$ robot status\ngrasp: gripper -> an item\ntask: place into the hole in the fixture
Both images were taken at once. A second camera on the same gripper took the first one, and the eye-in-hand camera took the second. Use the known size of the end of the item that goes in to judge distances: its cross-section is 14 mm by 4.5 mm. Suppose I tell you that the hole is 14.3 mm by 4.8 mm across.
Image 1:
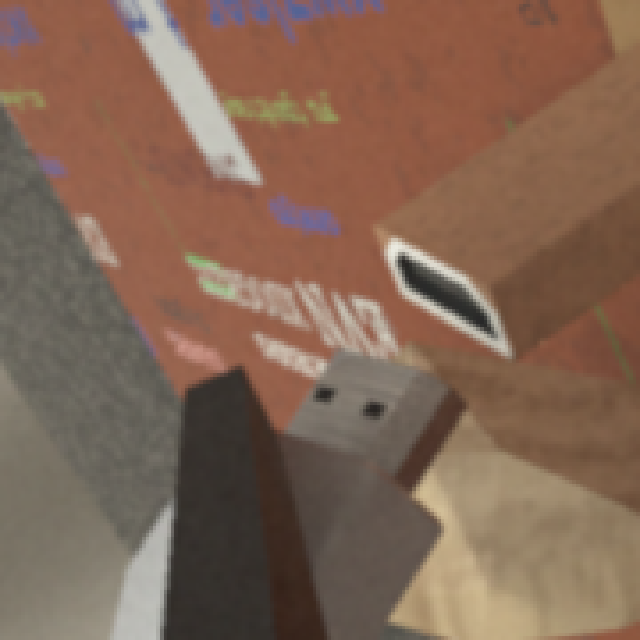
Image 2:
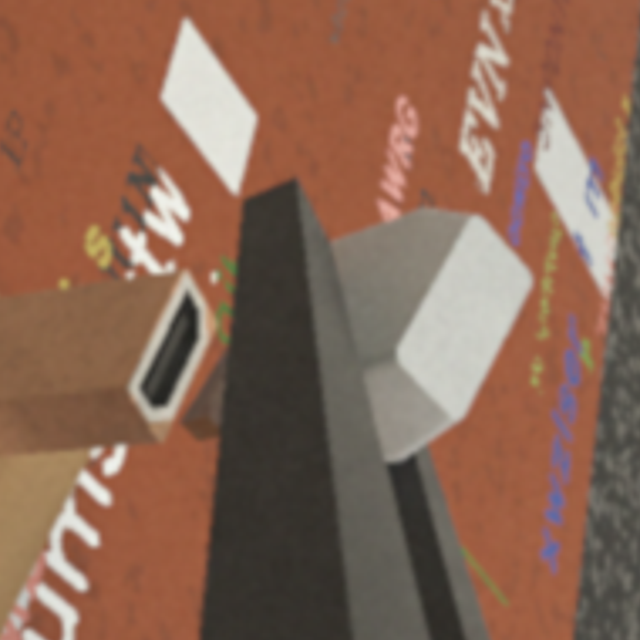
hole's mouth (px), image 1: (442, 291)
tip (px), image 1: (394, 371)
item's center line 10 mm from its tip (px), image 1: (327, 477)
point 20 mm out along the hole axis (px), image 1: (243, 429)
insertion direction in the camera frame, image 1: [0.82, -0.57, 0.03]
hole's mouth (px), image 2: (173, 354)
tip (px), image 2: (229, 381)
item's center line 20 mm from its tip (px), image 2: (375, 341)
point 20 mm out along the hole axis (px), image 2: (360, 331)
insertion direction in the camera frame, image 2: [-0.82, 0.09, 0.57]
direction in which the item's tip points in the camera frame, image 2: [-0.53, 0.16, 0.83]
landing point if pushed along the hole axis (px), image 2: (154, 389)
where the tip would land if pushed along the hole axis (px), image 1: (478, 313)

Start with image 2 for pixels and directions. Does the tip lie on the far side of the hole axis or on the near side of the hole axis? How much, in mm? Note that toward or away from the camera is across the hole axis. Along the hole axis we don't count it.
4.1 mm to the near side

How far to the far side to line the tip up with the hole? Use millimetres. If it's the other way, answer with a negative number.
4.1

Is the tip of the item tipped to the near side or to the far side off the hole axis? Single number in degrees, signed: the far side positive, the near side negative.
22.0

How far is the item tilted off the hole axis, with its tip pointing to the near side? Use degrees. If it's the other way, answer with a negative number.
-22.0

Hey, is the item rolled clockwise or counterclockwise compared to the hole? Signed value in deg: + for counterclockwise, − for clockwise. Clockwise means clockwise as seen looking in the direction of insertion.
1.3

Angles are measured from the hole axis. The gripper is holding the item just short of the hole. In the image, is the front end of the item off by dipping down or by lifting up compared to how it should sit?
down

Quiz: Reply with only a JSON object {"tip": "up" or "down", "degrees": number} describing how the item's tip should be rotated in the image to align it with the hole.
{"tip": "up", "degrees": 6.1}

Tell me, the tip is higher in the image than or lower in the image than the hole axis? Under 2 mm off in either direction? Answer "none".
lower

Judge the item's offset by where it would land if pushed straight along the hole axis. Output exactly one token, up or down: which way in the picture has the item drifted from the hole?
down

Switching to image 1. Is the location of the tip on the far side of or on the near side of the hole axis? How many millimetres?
4.2 mm to the near side

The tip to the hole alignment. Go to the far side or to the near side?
far side
